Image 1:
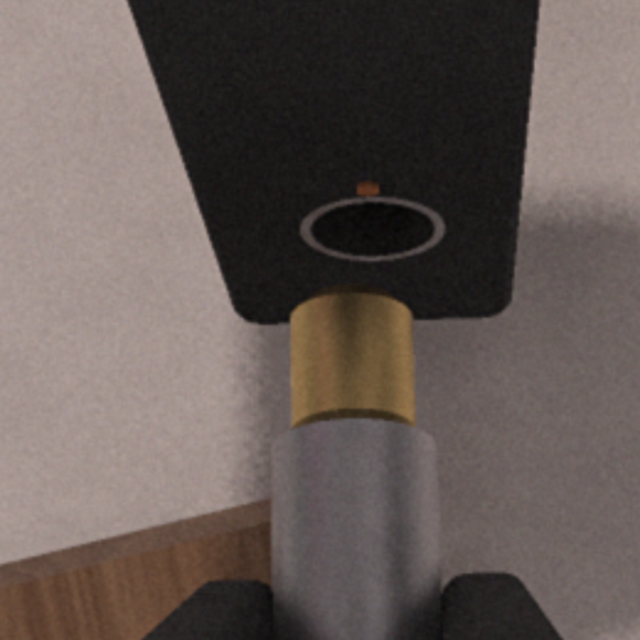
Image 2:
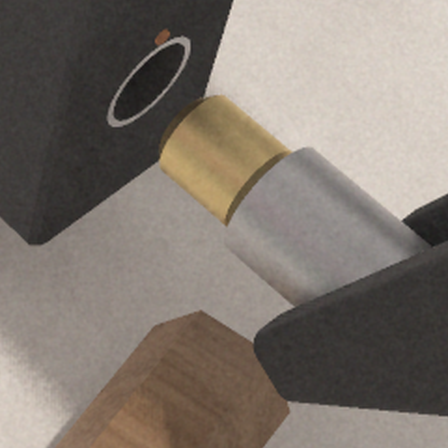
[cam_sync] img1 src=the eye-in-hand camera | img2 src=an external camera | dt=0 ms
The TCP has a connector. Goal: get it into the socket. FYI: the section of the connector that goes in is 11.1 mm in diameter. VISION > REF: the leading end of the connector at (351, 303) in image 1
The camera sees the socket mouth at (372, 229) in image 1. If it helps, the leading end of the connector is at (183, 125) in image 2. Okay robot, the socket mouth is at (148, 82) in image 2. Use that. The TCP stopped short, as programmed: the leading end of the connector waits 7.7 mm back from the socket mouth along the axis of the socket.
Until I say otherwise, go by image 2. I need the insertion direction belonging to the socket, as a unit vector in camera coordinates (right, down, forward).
[-0.64, -0.70, 0.31]
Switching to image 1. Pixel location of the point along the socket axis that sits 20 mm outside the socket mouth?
(377, 438)
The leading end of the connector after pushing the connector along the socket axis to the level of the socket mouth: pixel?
(349, 223)
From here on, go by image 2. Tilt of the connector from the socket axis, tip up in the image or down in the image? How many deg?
Down, 2°
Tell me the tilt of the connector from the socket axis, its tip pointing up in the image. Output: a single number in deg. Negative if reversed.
-2
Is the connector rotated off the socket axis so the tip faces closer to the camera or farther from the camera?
Farther
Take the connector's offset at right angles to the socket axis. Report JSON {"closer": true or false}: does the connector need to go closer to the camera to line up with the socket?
{"closer": false}
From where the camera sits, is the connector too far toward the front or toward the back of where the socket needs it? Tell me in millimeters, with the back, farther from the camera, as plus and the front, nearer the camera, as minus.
-2.3 mm
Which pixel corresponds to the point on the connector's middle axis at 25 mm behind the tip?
(340, 258)
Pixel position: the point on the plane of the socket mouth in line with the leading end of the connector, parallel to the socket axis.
(138, 83)
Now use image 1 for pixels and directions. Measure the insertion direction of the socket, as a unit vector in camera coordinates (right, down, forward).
[-0.02, -0.98, 0.18]
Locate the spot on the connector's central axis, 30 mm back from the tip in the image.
(358, 624)
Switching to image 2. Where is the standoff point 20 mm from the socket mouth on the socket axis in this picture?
(268, 191)
